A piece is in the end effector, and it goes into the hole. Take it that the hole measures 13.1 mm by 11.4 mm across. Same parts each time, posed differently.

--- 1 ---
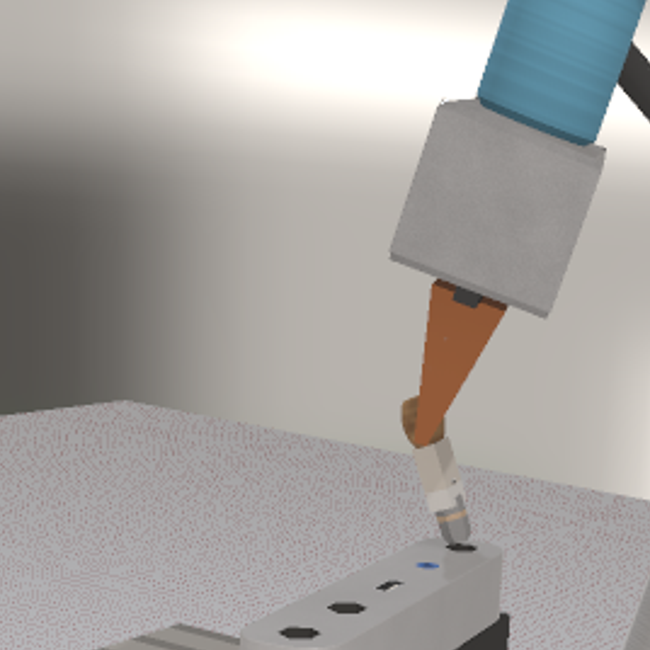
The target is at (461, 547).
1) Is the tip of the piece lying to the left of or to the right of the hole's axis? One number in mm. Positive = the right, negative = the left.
-1.0

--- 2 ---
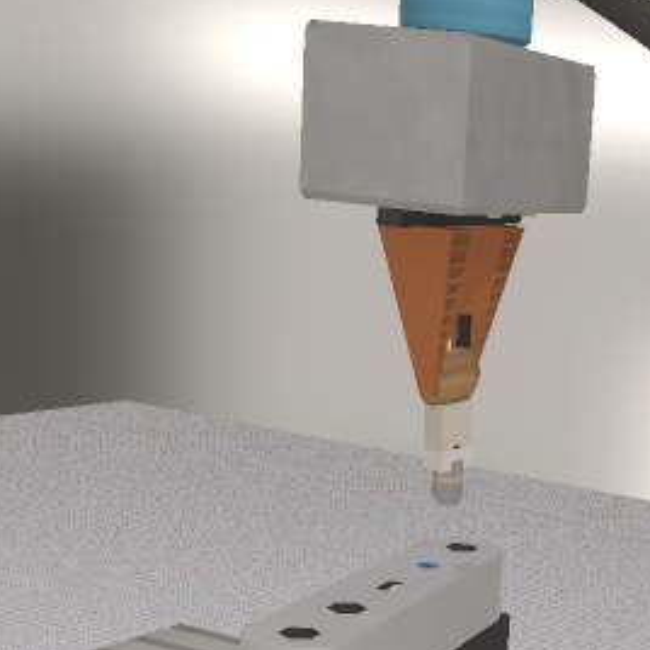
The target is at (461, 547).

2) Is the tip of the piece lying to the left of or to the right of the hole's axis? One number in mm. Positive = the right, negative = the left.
-6.2

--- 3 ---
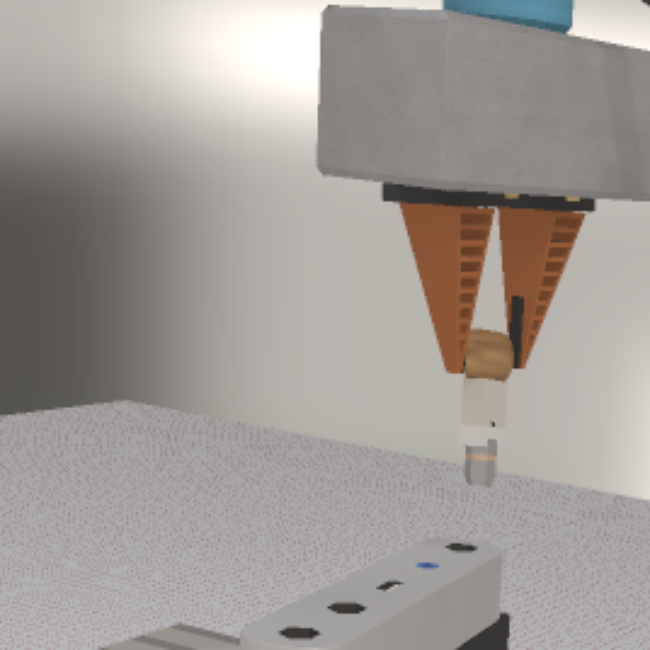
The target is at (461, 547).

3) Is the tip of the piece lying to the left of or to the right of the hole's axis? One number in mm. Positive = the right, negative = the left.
5.1

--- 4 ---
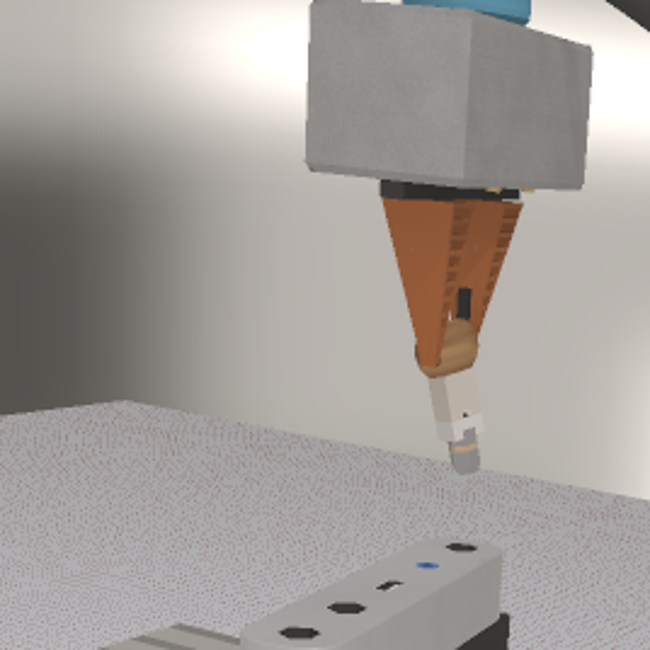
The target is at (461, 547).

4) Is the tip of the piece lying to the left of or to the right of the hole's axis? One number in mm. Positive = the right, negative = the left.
0.5

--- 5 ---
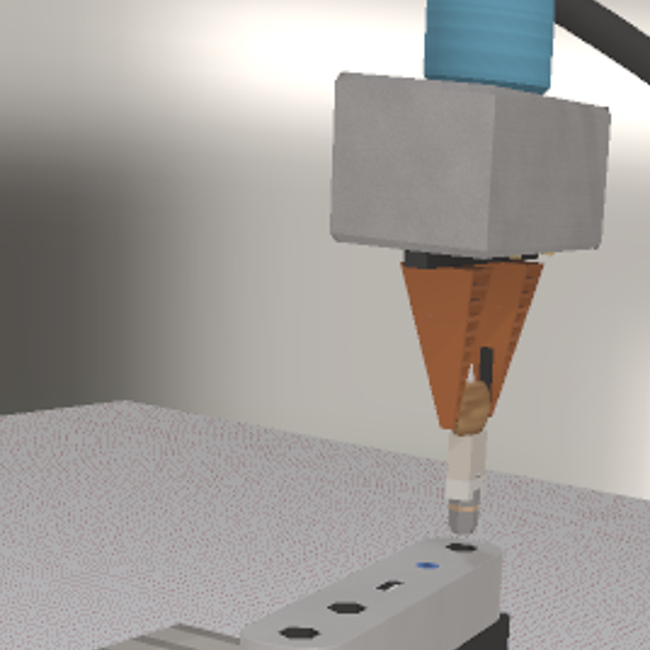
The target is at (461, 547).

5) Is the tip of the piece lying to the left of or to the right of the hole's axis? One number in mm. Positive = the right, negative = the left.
0.0
